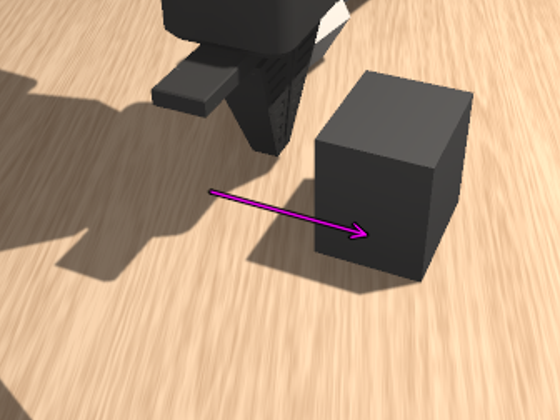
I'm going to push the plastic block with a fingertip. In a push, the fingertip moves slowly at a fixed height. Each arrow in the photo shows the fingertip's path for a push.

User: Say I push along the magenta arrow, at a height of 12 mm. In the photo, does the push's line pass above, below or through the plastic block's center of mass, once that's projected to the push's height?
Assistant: Below it

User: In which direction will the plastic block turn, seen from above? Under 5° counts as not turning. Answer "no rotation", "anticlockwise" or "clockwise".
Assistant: anticlockwise
